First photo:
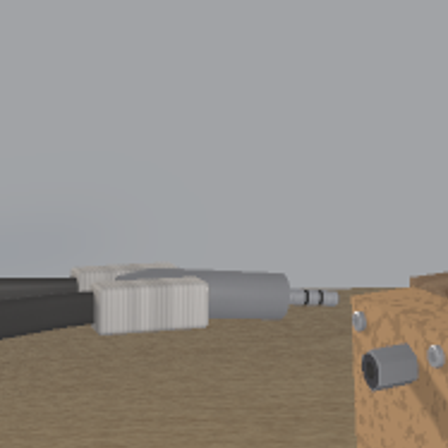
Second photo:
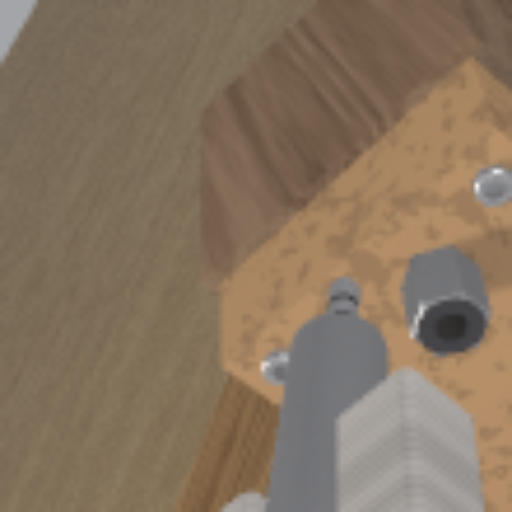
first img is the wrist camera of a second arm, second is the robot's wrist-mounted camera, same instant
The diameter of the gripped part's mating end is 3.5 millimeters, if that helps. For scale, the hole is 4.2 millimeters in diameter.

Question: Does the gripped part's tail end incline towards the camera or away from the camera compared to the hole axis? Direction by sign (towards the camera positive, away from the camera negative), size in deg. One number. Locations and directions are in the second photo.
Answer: +9
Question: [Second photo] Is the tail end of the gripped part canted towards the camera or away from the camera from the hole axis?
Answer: Towards
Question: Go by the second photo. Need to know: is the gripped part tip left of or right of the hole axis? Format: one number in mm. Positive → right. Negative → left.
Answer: -11
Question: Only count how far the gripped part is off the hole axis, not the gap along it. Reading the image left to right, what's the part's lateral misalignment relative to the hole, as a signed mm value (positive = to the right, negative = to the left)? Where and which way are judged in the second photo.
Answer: -11 mm
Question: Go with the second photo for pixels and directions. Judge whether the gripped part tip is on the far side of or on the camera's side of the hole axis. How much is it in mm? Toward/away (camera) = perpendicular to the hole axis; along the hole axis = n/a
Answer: Camera's side, 14 mm
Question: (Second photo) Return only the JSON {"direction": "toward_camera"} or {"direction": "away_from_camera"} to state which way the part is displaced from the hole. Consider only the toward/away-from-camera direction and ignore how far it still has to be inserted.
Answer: {"direction": "toward_camera"}
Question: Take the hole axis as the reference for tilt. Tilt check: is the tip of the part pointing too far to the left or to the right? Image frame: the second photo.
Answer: right
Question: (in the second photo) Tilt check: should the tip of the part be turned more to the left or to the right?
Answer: left
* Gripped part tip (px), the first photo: (336, 298)
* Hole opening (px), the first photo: (370, 371)
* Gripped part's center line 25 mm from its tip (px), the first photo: (234, 294)
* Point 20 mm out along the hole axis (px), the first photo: (292, 386)
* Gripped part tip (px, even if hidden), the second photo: (344, 289)
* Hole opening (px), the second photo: (451, 327)
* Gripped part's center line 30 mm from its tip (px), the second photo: (330, 445)
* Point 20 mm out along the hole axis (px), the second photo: (476, 438)
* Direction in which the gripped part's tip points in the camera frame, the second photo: [0.09, -0.34, 0.94]
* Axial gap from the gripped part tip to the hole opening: 8 mm
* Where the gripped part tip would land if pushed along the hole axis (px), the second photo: (339, 250)
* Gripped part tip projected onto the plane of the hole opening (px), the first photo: (366, 294)
